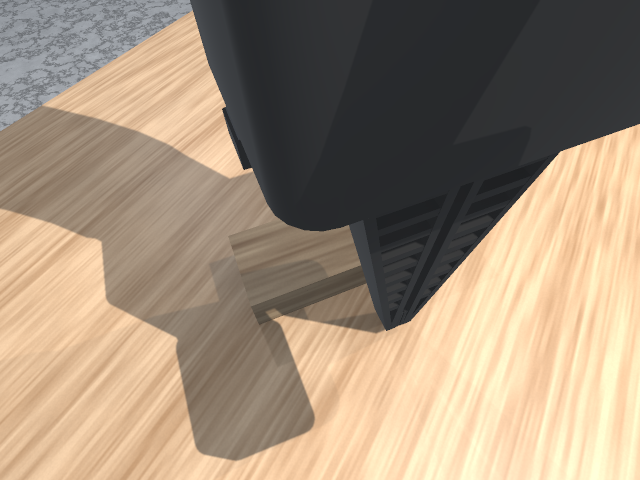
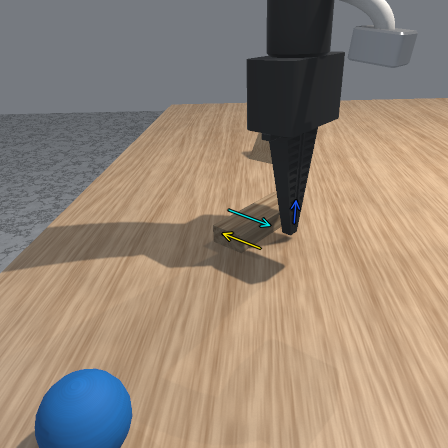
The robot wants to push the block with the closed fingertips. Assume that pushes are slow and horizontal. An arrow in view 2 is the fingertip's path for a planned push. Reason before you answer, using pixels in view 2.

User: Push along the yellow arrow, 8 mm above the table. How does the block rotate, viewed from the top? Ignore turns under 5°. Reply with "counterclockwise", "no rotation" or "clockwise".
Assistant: Center of mass: [259, 219]
Path: [260, 248] to [223, 233]
Looking along the push, its line passes 46 mm left of the center of mass.
Pushing on the left turns it clockwise.
Answer: clockwise
